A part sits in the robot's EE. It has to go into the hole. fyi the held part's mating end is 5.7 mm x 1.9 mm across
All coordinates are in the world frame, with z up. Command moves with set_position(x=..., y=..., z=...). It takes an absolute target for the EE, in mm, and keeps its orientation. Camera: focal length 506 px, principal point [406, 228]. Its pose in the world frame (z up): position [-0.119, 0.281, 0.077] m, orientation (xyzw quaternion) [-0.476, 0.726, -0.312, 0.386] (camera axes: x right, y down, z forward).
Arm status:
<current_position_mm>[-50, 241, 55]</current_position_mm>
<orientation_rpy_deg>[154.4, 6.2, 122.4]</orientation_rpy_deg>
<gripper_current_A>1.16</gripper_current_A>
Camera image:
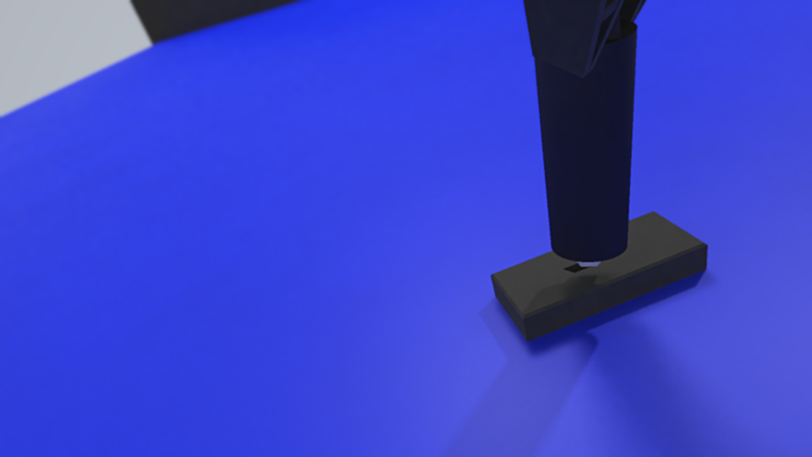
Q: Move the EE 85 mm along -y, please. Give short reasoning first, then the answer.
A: Now at [-50, 241, 55]
Move by [0, -85, 0]
x: -50 + 0 = -50
y: 241 - 85 = 156
z: 55 + 0 = 55
So: set_position(x=-50, y=156, z=55)
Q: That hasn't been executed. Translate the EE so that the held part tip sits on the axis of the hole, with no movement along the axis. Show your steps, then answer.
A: Now at [-50, 241, 55]
Move by [3, 1, 0]
x: -50 + 3 = -47
y: 241 + 1 = 242
z: 55 + 0 = 55
So: set_position(x=-47, y=242, z=55)
